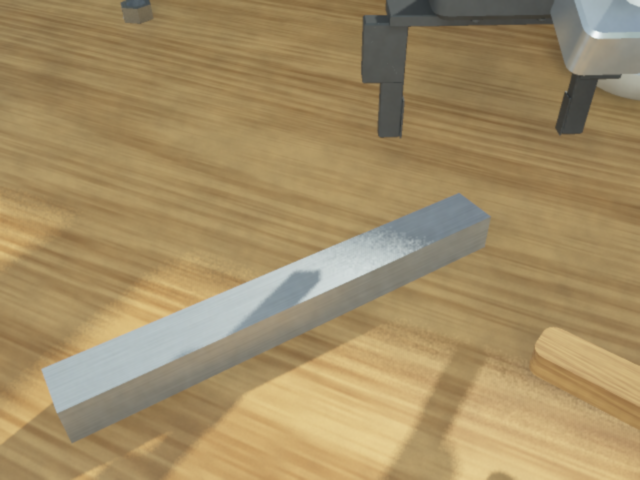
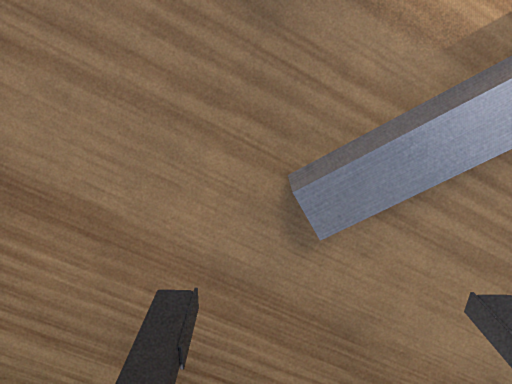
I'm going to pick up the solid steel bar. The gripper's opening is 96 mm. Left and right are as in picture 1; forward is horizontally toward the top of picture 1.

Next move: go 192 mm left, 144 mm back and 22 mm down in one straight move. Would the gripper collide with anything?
No
